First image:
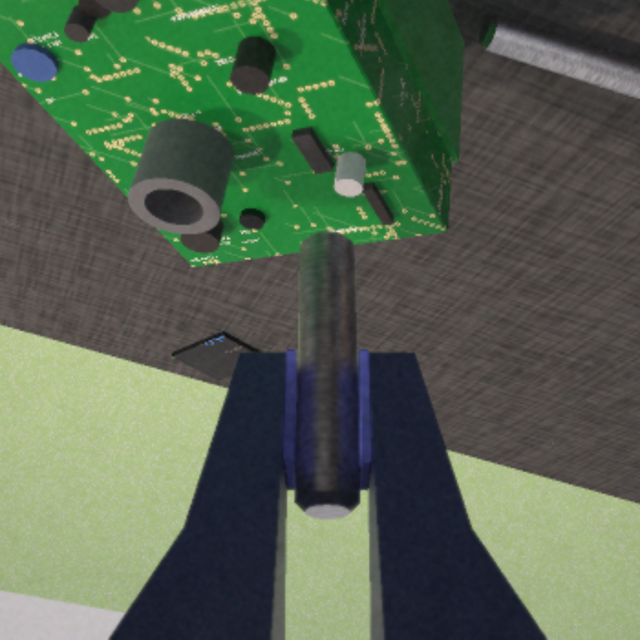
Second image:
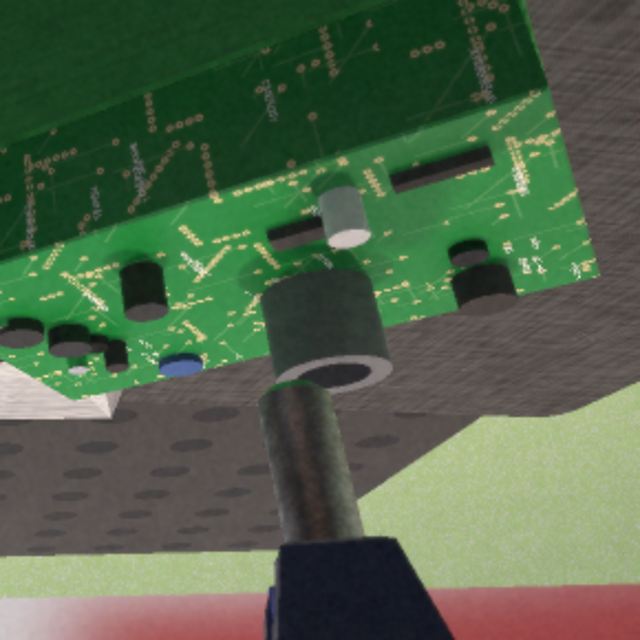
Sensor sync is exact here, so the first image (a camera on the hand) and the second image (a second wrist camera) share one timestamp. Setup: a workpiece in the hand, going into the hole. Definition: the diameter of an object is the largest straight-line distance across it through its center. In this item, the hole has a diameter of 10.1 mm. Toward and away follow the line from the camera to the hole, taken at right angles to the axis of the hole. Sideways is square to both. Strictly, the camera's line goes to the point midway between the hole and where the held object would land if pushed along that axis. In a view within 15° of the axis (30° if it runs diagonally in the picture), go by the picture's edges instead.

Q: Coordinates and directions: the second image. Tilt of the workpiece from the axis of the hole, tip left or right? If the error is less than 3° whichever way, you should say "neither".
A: neither

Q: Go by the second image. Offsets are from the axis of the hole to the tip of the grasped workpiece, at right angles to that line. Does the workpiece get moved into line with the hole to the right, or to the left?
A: right

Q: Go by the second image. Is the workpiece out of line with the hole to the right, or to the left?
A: left

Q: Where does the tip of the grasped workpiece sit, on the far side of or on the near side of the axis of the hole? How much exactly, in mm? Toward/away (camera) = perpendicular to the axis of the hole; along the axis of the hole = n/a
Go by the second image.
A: 29 mm to the near side

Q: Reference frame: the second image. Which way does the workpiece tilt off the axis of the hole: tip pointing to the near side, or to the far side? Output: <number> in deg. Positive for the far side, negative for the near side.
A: 7

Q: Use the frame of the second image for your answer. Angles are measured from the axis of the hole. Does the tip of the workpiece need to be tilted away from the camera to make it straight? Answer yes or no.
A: no
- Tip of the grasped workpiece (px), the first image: [327, 241]
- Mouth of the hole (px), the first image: [174, 207]
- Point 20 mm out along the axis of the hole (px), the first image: [144, 311]
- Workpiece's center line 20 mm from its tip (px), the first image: [327, 364]
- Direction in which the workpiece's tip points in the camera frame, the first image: [0.00, -0.80, 0.60]
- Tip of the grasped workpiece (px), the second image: [291, 390]
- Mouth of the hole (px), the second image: [333, 376]
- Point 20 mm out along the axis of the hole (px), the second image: [365, 519]
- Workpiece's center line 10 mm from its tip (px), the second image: [309, 472]
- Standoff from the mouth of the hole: 11 mm
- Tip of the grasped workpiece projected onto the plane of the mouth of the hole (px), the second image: [274, 305]
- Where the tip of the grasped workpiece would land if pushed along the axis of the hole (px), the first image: [335, 184]
